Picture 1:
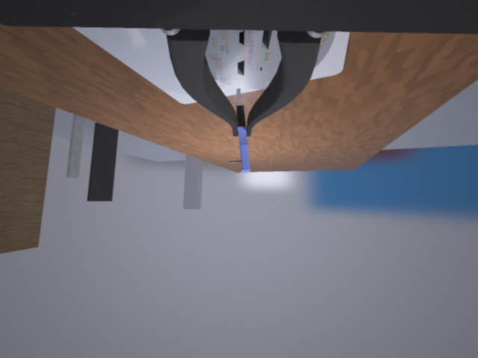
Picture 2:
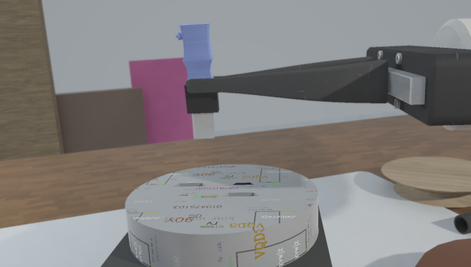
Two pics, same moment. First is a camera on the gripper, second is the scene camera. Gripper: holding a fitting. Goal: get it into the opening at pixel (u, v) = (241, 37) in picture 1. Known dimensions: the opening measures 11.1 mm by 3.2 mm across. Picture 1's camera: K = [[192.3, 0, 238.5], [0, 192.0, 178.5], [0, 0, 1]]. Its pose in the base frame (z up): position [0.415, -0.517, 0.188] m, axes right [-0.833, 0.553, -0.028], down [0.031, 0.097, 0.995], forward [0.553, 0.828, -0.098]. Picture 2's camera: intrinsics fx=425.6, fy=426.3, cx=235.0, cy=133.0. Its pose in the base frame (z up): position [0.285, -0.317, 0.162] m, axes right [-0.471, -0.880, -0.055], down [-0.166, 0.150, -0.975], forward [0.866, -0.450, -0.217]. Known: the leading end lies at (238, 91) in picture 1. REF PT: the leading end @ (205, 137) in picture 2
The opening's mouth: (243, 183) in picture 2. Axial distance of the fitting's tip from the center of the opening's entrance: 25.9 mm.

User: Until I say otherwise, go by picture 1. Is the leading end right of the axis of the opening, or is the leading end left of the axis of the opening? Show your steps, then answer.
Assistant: Leading end at (238, 91), opening at (241, 37)
Gap along the axis ≈ 25.9 mm
Pushed straight in, it lands at (239, 58)
Its miss has a component of 1.9 px left
Scale that way ≈ 1.43 px/mm
Offset = 1.9 / 1.43 = 1.3 mm
=> Left
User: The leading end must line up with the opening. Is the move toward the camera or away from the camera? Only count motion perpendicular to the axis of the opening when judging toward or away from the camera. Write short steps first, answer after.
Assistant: Picture 1: leading end at (238, 91), opening at (241, 37)
Picture 2: leading end at (205, 137), opening at (243, 183)
Let g be the gap along the axis, d the offset away from picture 1's camera, and s the offset to the right in picture 1
s ≈ -1.3 mm
In picture 1 it looks 32.0 mm out along the axis: 0.74 g + 0.67 d = 32.0
In picture 2 it looks -18.7 mm across the axis (right is positive): -0.99 d - 0.11 s = -18.7
Solving: g = 26.0 mm, d = 19.0 mm
=> Toward
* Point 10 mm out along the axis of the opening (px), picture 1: (241, 52)
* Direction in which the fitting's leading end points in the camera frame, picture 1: [-0.09, -0.99, 0.10]
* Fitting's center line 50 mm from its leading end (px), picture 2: (196, 43)
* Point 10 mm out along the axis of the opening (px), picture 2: (242, 166)
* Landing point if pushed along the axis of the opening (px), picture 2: (209, 183)
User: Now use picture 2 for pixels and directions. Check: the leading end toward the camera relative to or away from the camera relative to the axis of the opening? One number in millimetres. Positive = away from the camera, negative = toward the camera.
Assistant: 4.2
